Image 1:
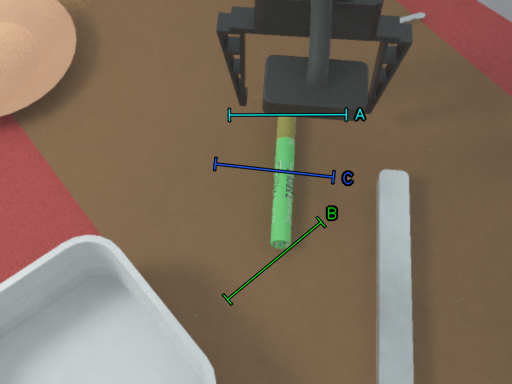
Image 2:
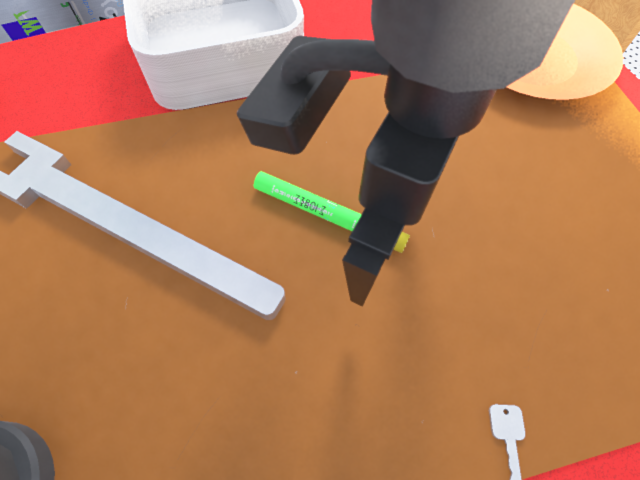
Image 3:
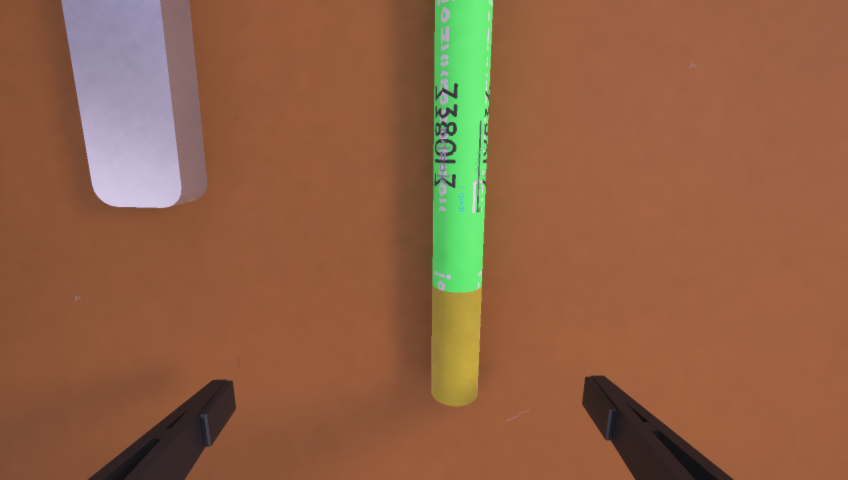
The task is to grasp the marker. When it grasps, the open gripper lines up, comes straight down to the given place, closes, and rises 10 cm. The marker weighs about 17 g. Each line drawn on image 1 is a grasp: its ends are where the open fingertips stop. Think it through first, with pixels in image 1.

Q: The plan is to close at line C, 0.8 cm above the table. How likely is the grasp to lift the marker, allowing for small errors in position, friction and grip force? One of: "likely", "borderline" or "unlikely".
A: Open fingertips: [215, 163] and [333, 177]
Way in: clear.
The fingers overlap it by 0.8 cm from their tips.
Width at the pads: 1.5 cm
Once gripped, the pads press on it head-on.
Weight: about 17 g
Center of mass: [284, 170], 0.1 cm horizontally from the middle of where it's gripped
The pads can hold that.
Answer: likely
